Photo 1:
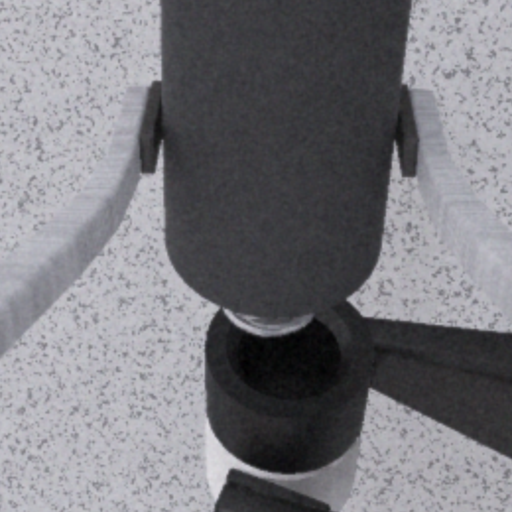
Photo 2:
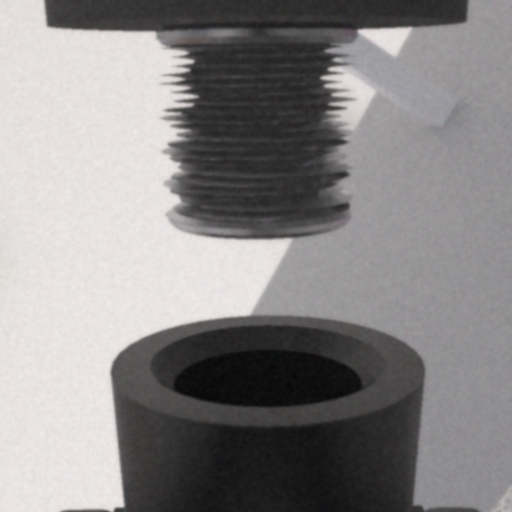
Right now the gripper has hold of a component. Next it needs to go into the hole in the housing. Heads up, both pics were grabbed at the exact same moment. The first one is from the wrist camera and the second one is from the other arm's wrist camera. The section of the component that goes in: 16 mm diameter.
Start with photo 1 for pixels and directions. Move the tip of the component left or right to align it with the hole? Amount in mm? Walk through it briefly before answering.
Tip at x=270, y=296, hole at x=289, y=345
Gap along the axis ≈ 11.2 mm
Pushed straight in, it lands at x=267, y=341
Its miss has a component of 22.1 px left
Scale that way ≈ 6.29 px/mm
Offset = 22.1 / 6.29 = 3.5 mm
So: 3.5 mm right
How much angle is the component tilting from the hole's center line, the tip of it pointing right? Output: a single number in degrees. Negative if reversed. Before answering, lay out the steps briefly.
Tip at x=270, y=296
50 mm back along its center line: x=283, y=32
If it were straight, that would be at x=283, y=31
The difference has a component of 0.1 px right
At about 8.26 px/mm, that's 0.1 / 8.26 = 0.0 mm
Its tail end leans asin(0.0 / 50) = 0° that way
So: 0
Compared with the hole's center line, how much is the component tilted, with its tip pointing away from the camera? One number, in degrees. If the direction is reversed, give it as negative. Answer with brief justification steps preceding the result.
Tip at x=270, y=296
50 mm back along its center line: x=283, y=32
If it were straight, that would be at x=283, y=31
The difference has a component of 0.9 px closer to the camera
At about 4.91 px/mm, that's 0.9 / 4.91 = 0.2 mm
Its tail end leans asin(0.2 / 50) = 0° that way
So: 0
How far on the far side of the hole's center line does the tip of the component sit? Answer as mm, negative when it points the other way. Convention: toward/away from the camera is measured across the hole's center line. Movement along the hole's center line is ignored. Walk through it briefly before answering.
Photo 1: tip at x=270, y=296, hole at x=289, y=345
Photo 2: tip at x=259, y=221, hole at x=267, y=360
Let g be the gap along the axis, d the offset away from photo 1's camera, and s the offset to the right in photo 1
s ≈ -3.5 mm
In photo 1 it looks 7.0 mm out along the axis: 0.6 g + 0.8 d + 0.01 s = 7.0
In photo 2 it looks 11.7 mm out along the axis: 0.94 g + 0.09 d - 0.33 s = 11.7
Solving: g = 11.2 mm, d = 0.4 mm
So: 0.4
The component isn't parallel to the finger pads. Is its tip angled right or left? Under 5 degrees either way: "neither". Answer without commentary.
neither
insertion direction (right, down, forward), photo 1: [-0.03, 0.75, 0.66]
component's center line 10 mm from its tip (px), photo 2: x=257, y=92
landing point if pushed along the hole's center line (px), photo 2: x=260, y=347
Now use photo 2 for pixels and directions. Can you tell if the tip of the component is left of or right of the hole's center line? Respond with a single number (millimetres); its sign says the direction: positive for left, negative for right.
0.6
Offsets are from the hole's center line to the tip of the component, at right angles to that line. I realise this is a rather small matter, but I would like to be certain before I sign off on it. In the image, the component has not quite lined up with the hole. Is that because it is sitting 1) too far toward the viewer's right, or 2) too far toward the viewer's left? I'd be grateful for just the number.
2
